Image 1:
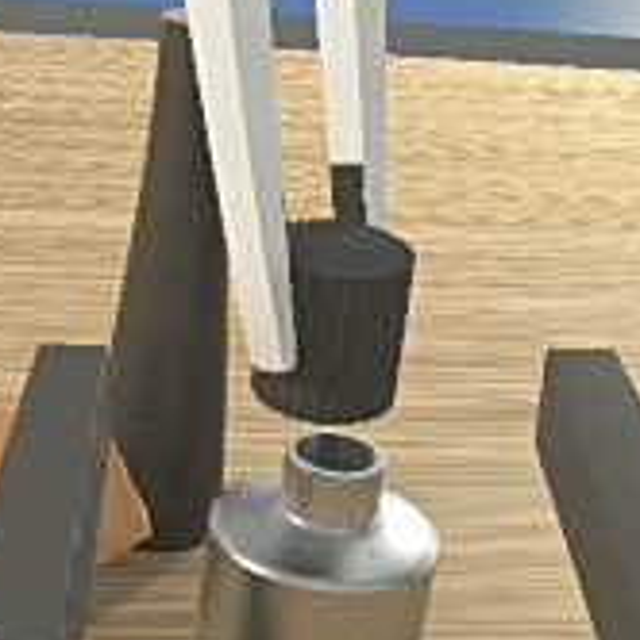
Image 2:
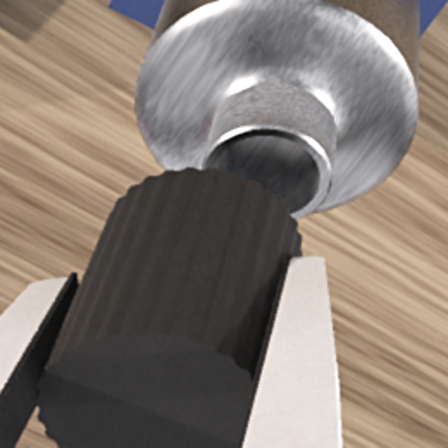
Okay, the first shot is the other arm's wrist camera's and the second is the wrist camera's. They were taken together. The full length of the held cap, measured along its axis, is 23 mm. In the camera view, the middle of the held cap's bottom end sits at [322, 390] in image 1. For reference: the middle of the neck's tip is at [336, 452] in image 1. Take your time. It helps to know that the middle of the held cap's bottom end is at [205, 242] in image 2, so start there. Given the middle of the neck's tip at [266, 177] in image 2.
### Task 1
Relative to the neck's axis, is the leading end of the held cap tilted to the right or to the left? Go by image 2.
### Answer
right
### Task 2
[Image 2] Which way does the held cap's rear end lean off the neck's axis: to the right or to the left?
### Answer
left
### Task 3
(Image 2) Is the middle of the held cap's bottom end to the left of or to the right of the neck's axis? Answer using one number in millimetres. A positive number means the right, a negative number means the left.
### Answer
-5
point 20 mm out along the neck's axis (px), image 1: [354, 335]
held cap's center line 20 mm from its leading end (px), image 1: [337, 268]
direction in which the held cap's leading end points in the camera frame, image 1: [-0.08, 0.89, 0.44]
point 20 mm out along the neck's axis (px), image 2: [245, 297]
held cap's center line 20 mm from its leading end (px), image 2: [161, 383]
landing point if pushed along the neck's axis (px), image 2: [221, 172]
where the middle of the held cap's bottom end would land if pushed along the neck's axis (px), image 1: [311, 461]
